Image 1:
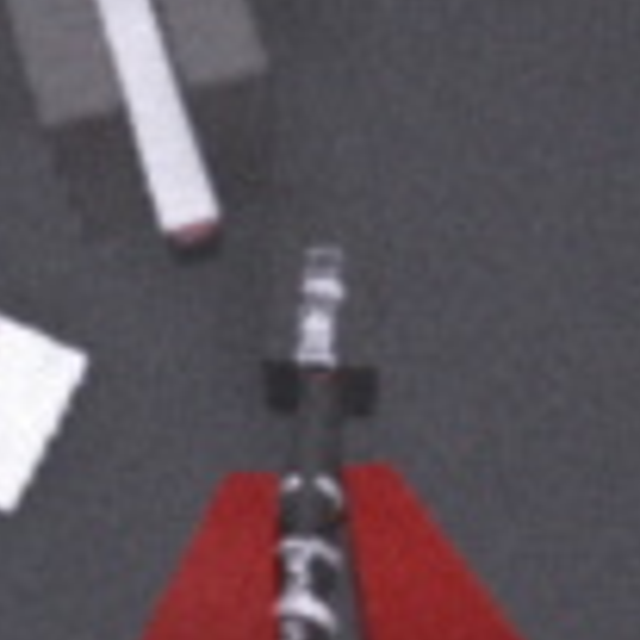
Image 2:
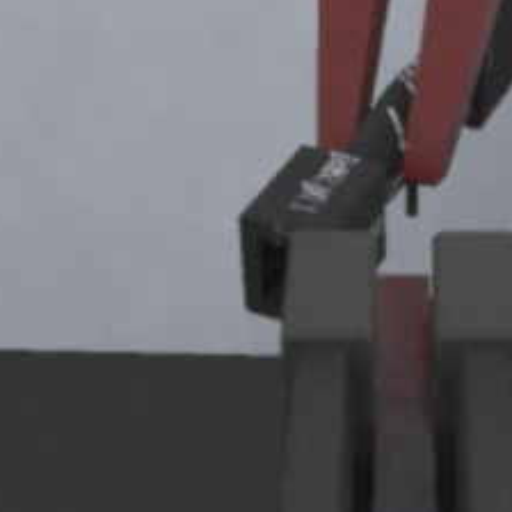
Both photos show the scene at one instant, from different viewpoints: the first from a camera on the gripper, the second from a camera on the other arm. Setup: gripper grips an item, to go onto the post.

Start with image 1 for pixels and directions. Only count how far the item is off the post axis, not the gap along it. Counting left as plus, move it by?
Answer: 12 mm

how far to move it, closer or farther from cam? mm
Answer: closer, 1 mm

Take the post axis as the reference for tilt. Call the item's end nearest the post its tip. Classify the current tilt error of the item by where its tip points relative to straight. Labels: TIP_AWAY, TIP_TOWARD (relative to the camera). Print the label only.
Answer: TIP_AWAY

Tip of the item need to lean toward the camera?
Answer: Yes

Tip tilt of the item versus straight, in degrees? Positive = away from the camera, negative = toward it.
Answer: +5°

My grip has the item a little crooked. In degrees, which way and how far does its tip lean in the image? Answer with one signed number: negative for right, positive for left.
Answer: -23°

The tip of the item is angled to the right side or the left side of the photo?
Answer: It is angled to the right side.

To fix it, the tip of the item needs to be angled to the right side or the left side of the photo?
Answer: It needs to be angled to the left side.
